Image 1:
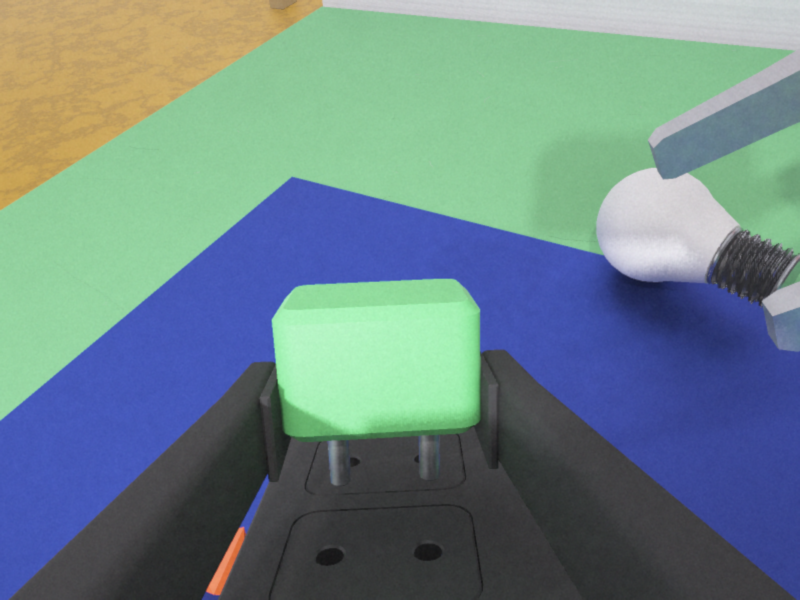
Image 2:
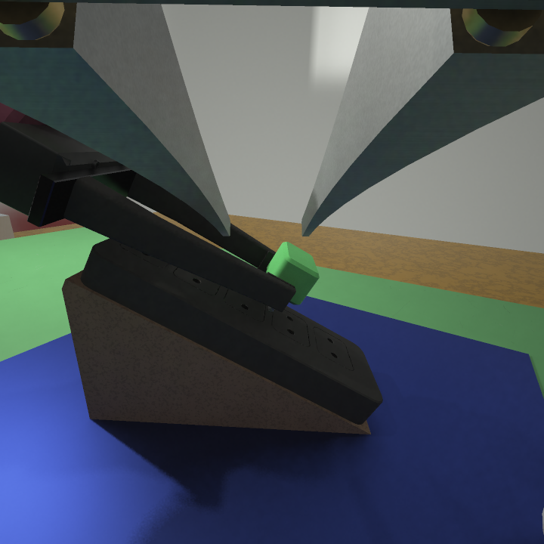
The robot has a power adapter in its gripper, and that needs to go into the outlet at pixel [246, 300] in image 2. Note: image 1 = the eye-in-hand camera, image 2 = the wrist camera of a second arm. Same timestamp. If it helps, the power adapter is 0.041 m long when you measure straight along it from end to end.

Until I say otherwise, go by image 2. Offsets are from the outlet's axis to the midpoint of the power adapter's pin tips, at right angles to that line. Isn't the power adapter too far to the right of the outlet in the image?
Yes

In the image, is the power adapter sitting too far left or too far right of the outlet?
Right

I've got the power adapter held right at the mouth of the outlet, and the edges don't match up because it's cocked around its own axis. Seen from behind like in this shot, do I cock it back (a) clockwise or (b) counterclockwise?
a
